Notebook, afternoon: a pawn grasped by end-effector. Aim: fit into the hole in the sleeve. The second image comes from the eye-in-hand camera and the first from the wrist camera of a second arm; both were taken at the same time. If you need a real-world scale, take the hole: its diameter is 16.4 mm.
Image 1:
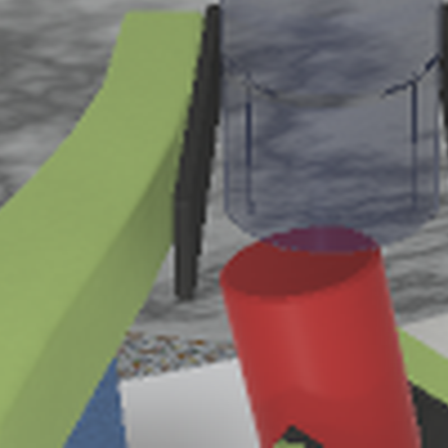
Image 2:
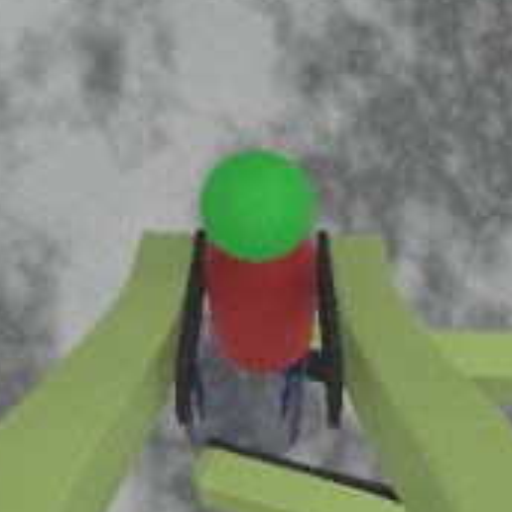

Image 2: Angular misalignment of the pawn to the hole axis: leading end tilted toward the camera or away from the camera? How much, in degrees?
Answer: away, 10 deg
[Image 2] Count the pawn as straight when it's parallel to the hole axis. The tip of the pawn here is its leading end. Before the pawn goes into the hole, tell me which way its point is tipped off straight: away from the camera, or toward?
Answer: Away
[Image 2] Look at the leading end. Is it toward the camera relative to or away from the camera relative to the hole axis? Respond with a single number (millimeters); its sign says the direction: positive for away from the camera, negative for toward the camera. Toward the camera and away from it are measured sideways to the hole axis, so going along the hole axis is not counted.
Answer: 2.3
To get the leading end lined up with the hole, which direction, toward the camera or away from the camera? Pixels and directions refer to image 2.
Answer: toward
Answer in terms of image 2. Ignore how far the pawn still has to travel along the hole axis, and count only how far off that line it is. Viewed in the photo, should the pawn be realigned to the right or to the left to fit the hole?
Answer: Left
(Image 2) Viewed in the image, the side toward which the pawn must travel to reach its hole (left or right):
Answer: Left
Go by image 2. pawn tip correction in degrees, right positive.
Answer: -2
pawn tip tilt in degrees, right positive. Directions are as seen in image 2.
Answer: 2
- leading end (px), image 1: (298, 260)
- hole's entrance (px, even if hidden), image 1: (331, 205)
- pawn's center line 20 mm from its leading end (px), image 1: (335, 422)
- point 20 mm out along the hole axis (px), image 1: (332, 371)
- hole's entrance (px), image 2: (242, 355)
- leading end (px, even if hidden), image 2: (263, 327)
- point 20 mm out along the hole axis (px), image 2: (241, 287)
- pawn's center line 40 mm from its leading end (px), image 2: (257, 214)
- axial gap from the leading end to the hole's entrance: 5.0 mm
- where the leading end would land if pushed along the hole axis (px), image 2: (263, 343)
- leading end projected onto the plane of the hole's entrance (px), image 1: (298, 216)
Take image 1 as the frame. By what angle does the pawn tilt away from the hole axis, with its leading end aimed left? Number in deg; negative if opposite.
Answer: 10
